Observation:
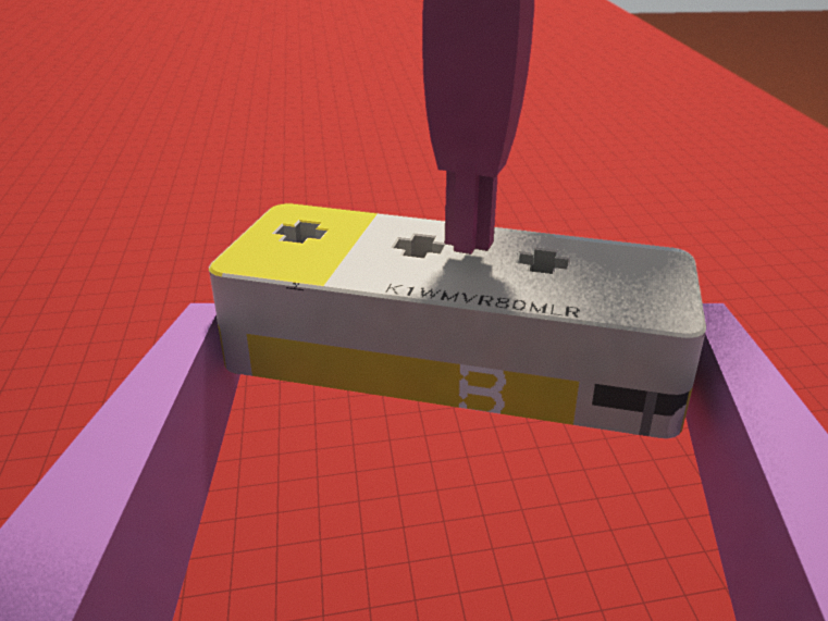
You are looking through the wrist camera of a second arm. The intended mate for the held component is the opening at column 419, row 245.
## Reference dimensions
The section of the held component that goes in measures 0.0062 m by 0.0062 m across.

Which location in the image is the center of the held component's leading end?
x=468, y=244
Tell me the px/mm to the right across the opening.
7.1
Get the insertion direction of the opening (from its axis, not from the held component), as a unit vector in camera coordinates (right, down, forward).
[-0.04, 0.87, 0.49]
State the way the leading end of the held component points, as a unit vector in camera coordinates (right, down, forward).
[-0.04, 0.89, 0.46]
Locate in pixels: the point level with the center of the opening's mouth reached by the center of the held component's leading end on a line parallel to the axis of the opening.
x=468, y=261
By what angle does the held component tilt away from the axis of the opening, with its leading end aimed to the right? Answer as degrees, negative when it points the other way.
-1
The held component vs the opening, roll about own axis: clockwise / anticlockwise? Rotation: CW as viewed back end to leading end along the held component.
Clockwise
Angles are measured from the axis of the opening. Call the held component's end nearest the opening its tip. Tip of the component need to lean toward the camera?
No
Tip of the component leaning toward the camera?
Yes
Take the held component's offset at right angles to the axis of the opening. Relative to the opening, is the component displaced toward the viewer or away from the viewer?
Toward the viewer
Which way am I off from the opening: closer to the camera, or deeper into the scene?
Closer to the camera.
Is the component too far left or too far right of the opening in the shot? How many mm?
Right, 6.9 mm
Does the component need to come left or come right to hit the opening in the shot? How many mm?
Left, 6.9 mm
